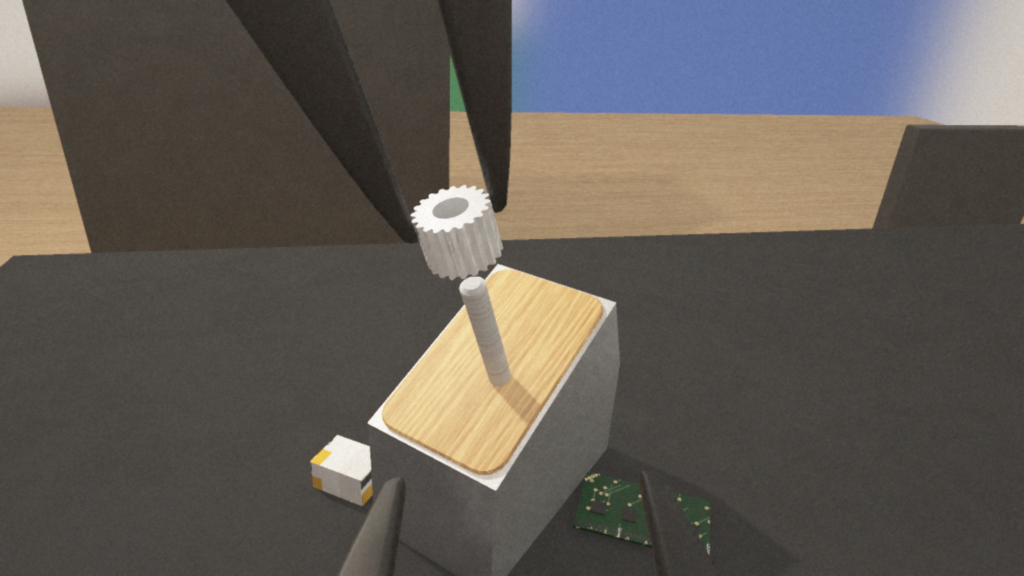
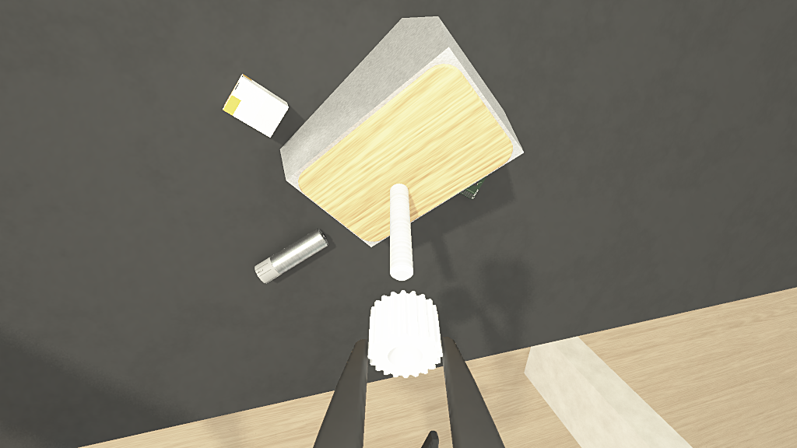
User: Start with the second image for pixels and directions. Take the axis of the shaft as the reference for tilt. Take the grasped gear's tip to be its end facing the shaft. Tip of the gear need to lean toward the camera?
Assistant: Yes
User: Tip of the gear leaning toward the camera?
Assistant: No
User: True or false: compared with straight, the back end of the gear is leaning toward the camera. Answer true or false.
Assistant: true
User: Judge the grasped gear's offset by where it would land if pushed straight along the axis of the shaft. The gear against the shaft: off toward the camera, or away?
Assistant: away
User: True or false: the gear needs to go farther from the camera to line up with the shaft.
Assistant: False
